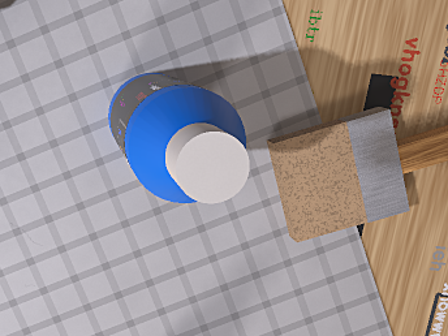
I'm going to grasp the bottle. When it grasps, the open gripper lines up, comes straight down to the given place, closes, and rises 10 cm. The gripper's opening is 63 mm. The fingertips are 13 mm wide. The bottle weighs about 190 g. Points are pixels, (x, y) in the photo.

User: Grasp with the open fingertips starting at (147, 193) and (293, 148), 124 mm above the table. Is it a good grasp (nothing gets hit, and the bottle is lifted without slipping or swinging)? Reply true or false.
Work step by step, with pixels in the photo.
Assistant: Way in: clear.
The fingers overlap it by 23 mm from their tips.
Width at the pads: 29 mm
Once gripped, the pads press on it about 5° from head-on.
Weight: about 190 g
Center of mass: (170, 131), 9 mm horizontally from the middle of where it's gripped
The pads can hold that.
Answer: true
